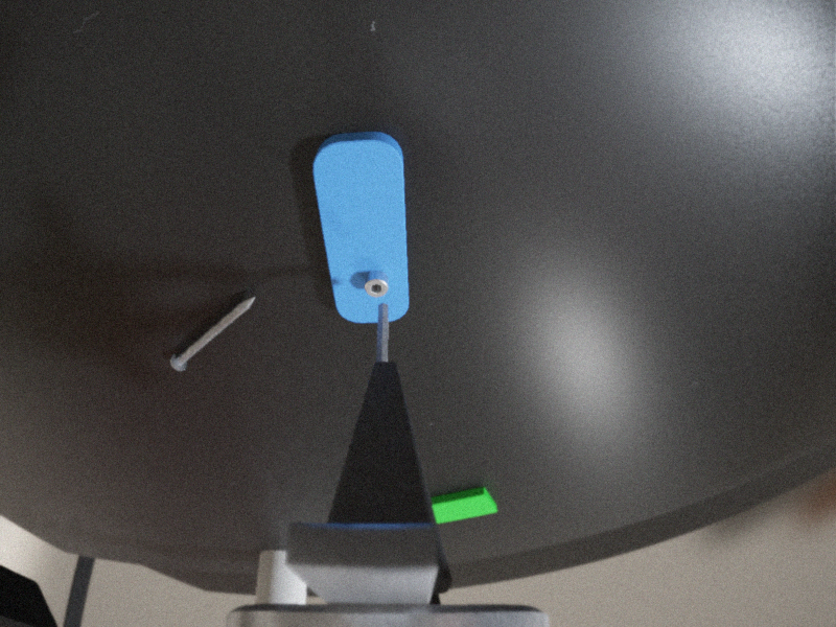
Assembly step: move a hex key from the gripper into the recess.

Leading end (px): [383, 306]
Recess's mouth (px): [376, 289]
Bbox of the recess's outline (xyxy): [370, 284, 381, 293]
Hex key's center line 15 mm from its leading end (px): [382, 337]
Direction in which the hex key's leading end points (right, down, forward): [-0.03, -0.68, 0.73]
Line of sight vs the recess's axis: 40°
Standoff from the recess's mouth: 1.05 cm
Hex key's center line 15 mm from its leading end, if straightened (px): [382, 337]
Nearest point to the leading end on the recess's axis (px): [375, 308]
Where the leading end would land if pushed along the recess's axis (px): [384, 287]
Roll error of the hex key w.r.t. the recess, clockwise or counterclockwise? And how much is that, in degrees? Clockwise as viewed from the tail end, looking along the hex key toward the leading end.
Unclear from this view: probably between 27° clockwise and 3° counterclockwise. A closer look or another angle would help.
